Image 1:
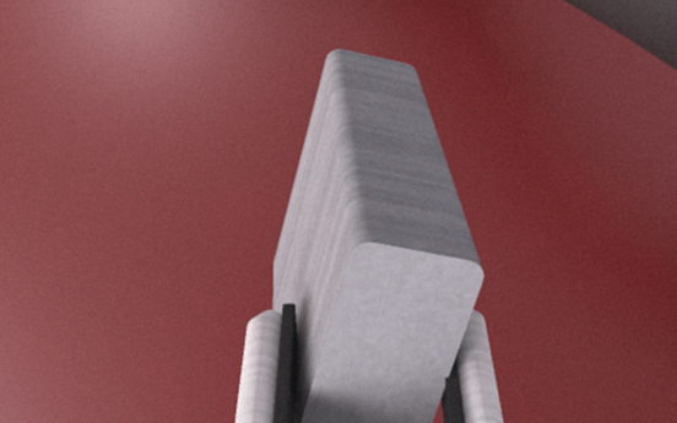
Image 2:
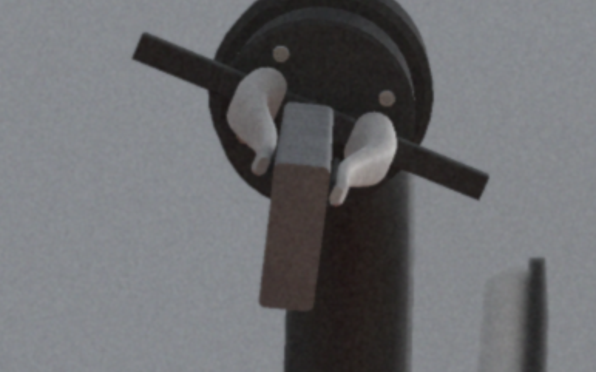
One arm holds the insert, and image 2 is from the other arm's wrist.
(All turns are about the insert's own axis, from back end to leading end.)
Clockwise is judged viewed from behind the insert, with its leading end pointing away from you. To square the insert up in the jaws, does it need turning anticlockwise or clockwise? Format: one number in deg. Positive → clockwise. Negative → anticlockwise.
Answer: -16

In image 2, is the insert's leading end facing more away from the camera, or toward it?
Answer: Toward

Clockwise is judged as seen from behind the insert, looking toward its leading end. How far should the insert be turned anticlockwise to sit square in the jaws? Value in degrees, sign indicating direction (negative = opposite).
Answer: 16

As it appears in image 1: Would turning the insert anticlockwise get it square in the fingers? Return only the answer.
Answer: Yes
